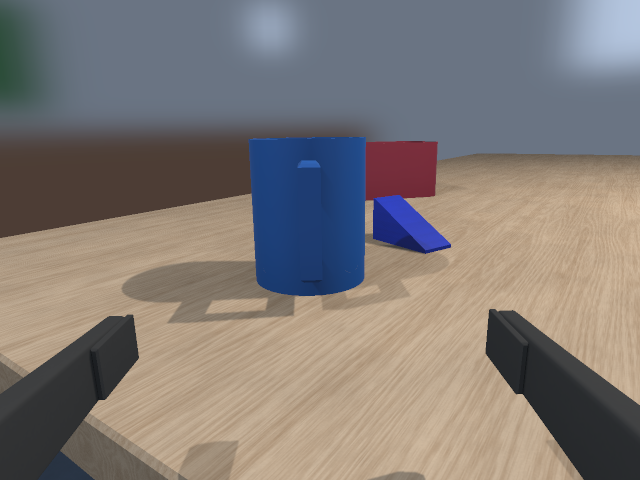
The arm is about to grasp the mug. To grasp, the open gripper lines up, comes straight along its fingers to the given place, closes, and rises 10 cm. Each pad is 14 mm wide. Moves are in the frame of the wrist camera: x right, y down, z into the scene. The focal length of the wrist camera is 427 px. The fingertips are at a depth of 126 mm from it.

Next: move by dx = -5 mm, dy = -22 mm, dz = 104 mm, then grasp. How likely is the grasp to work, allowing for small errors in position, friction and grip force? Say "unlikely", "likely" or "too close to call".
too close to call

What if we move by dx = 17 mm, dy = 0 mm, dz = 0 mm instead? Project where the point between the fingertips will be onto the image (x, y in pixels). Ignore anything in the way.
[367, 333]

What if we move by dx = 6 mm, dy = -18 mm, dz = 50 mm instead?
[328, 262]

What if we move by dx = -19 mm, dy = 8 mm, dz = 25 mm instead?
[259, 341]

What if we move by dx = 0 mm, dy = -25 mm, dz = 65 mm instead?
[314, 245]
